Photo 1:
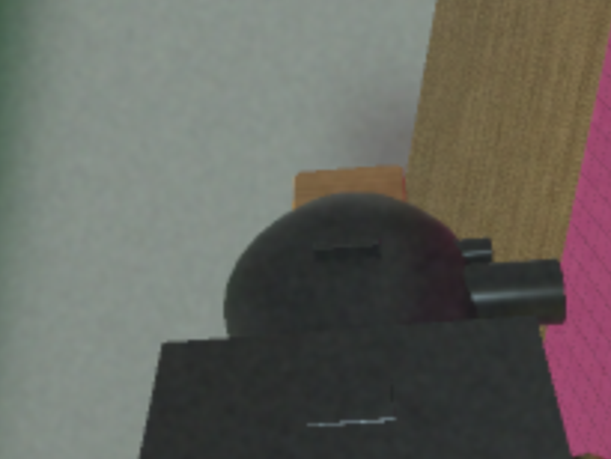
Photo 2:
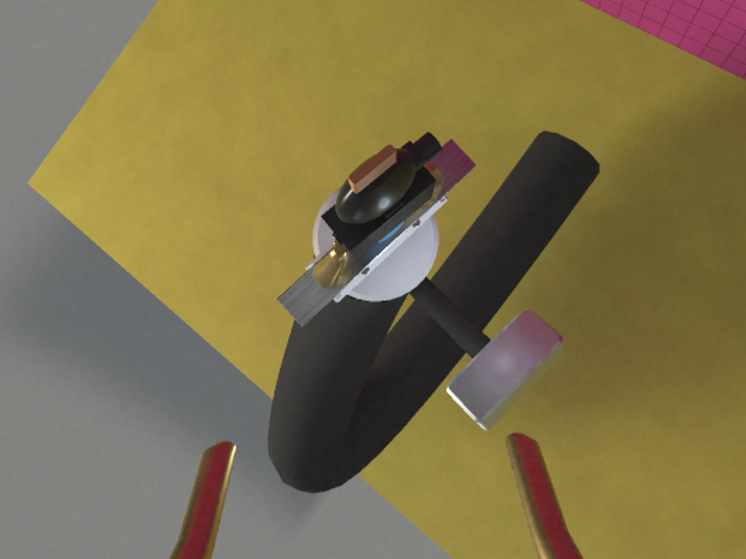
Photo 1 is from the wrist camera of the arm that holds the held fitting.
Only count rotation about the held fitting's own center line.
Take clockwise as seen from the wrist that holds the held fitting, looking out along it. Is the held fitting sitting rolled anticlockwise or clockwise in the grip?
Anticlockwise

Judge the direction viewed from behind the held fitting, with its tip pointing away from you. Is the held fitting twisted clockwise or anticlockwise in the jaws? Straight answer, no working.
Anticlockwise

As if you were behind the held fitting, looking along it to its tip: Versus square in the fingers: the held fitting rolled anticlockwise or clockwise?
Anticlockwise
